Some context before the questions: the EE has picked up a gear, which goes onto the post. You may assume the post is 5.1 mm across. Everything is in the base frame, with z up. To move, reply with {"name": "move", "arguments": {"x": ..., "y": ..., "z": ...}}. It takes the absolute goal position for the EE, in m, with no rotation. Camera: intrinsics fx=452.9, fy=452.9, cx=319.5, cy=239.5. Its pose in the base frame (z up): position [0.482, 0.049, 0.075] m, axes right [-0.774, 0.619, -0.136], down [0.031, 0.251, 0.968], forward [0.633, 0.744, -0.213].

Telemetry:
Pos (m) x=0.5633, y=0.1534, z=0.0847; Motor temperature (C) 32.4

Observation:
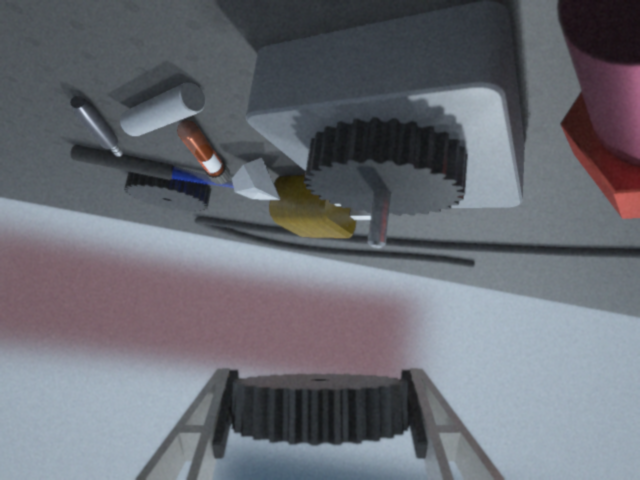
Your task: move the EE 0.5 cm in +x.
{"name": "move", "arguments": {"x": 0.5683, "y": 0.1534, "z": 0.0847}}
